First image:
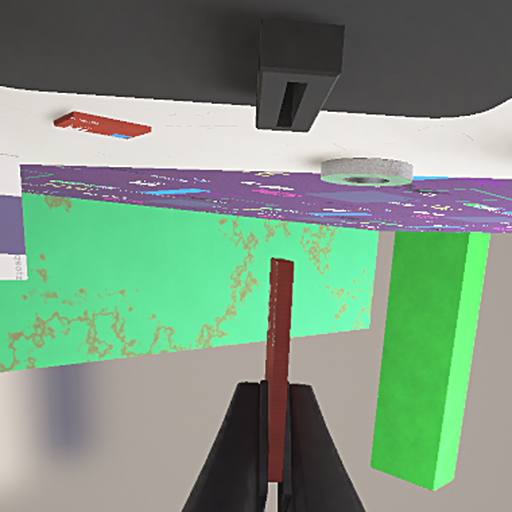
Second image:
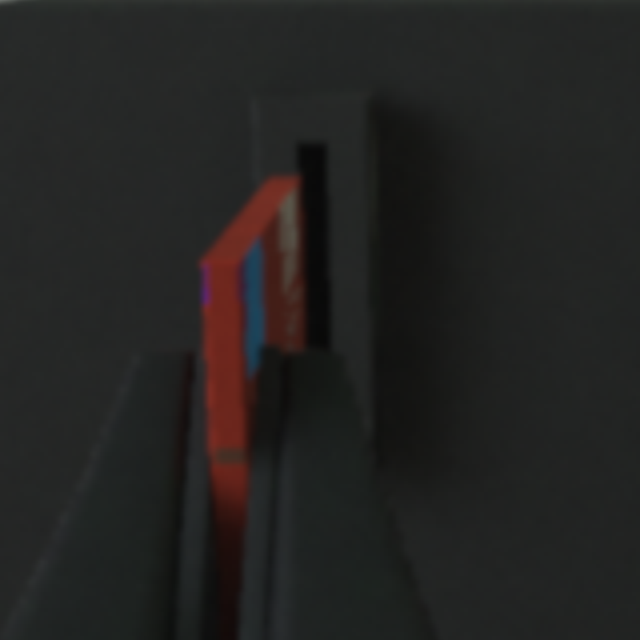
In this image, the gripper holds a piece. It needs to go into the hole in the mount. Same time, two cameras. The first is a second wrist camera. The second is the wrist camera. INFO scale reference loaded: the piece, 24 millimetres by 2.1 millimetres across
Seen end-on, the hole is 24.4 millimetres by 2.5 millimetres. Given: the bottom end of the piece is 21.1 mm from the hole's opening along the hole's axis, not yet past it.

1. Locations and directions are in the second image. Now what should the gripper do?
It's lined up and straight, so push it straight in.
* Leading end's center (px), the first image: x=280, y=259
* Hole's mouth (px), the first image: x=289, y=108
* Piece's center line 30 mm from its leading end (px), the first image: x=271, y=441
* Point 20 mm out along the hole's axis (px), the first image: x=281, y=251
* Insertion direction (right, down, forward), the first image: [0.05, -0.97, -0.26]
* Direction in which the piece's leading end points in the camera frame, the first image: [0.05, -0.97, -0.25]
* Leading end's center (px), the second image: x=290, y=347
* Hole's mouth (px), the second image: x=315, y=292
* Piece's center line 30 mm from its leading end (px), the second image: x=235, y=465
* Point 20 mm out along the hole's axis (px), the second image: x=290, y=346
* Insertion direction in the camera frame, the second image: [0.00, -0.28, 0.96]
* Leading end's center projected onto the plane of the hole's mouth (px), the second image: x=316, y=290
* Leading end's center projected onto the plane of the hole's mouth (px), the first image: x=288, y=108
